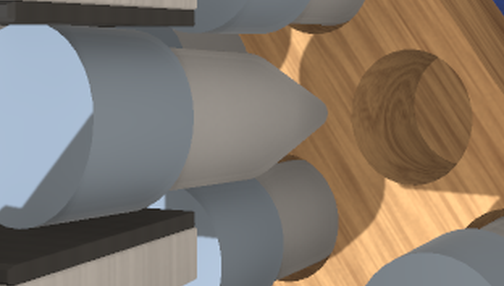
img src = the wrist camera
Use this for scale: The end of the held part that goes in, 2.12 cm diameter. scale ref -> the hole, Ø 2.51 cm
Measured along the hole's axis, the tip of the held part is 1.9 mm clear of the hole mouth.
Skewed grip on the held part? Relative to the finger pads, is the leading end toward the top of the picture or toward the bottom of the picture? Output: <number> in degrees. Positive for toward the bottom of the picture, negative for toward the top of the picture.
4
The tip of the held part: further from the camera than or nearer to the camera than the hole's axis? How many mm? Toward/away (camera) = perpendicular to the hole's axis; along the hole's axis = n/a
Further, 18.7 mm
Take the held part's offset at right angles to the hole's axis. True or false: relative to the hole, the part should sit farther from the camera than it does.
False
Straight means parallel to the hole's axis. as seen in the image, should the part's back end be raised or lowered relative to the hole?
it should be lowered.
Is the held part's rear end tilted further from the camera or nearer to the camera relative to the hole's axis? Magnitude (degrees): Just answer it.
Further, 3°
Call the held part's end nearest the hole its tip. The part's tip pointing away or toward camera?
toward
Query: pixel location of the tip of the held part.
(316, 113)
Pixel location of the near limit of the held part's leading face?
(327, 111)
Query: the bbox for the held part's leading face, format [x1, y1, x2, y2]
[305, 99, 327, 127]
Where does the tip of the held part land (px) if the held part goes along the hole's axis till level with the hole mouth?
(322, 112)
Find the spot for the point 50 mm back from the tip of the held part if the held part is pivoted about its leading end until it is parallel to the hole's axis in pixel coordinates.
(77, 147)
